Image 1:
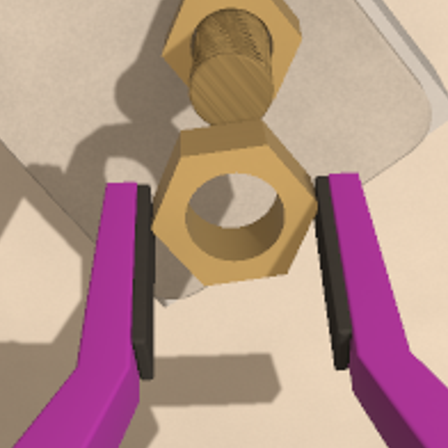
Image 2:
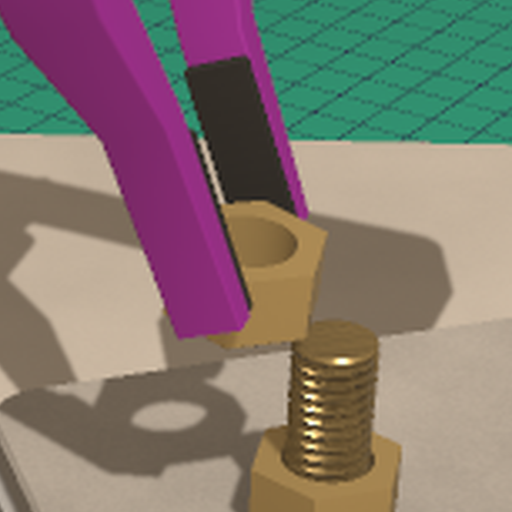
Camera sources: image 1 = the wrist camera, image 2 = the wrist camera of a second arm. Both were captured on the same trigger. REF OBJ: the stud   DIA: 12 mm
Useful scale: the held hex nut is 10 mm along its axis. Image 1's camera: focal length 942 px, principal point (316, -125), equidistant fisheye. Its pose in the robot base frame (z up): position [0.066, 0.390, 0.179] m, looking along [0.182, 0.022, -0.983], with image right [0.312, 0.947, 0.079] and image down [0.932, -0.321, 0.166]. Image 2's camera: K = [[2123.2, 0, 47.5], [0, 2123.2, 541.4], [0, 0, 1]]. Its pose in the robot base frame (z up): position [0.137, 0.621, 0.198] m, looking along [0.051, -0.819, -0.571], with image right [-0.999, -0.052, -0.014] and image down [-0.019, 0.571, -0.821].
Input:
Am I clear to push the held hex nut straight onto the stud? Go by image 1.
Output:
No. Swing the held hex nut's rear end 2.9° left and 4.6° away from the camera, pivoting on its leading end. Shift the held hex nut 13 mm towards the camera. Then guide it straight on.
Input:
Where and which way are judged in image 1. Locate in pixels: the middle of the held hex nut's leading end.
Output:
(231, 186)
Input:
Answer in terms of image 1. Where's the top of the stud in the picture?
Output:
(230, 93)
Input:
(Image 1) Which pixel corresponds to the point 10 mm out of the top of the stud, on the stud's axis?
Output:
(230, 123)
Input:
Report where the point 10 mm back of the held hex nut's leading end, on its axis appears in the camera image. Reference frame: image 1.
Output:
(235, 217)
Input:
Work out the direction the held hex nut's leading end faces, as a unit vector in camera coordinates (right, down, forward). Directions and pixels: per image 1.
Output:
[-0.13, -0.09, 0.99]
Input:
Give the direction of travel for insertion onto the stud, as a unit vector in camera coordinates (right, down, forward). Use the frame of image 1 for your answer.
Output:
[-0.08, -0.17, 0.98]
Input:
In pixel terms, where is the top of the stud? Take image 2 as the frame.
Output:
(336, 339)
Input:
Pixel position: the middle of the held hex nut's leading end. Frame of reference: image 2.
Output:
(241, 306)
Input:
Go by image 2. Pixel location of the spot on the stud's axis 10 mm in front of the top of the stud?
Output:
(341, 272)
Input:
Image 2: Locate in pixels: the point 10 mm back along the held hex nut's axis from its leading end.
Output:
(248, 242)
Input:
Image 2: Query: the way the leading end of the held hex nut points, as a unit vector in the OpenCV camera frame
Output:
[-0.04, 0.77, 0.63]
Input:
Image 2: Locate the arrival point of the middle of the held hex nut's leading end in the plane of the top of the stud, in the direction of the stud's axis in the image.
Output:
(240, 321)
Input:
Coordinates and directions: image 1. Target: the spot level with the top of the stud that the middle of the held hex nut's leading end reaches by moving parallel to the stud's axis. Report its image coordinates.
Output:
(231, 179)
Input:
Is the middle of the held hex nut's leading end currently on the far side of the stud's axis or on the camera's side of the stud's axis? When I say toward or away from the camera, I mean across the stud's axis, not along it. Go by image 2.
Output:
Far side
